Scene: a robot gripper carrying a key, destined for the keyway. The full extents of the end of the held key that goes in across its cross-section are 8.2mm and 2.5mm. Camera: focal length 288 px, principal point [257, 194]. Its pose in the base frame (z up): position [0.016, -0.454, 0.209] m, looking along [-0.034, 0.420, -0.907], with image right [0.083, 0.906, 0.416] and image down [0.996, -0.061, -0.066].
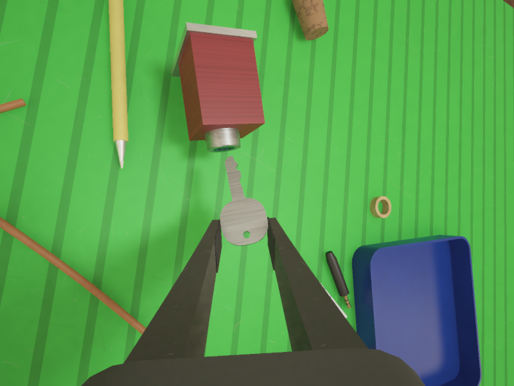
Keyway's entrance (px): [224, 149]
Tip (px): [230, 157]
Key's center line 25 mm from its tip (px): [238, 195]
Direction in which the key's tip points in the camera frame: [-0.21, -0.93, 0.29]
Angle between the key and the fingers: 59°
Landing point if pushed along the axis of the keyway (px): [229, 145]

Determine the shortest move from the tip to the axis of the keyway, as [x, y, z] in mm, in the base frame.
[0.0, 0.0, -9.3]

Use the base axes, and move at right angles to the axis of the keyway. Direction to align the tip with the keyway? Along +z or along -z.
-z

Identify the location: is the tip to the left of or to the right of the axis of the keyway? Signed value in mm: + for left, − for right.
-3

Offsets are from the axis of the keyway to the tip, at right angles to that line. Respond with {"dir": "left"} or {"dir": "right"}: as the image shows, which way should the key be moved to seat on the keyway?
{"dir": "left"}

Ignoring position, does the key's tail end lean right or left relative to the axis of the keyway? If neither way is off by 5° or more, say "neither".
neither

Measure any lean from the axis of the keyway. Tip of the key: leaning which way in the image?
Left

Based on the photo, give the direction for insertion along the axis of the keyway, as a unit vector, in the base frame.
[-1.00, -0.06, 0.00]

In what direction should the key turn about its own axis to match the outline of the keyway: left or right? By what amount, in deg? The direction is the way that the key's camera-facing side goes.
Unclear from this view: somewhere between 4° right and 39° right. I'd look again from closer, or from another side.

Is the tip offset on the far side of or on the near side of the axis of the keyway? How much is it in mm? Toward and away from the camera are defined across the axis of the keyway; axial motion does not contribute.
Hard to tell from this view: probably between 18 mm to the near side and 2 mm to the near side. A closer look or another angle would help.

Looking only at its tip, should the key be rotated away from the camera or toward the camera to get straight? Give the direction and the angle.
Toward the camera, 17°

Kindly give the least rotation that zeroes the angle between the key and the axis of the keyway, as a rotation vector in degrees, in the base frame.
[-1, 17, 3]
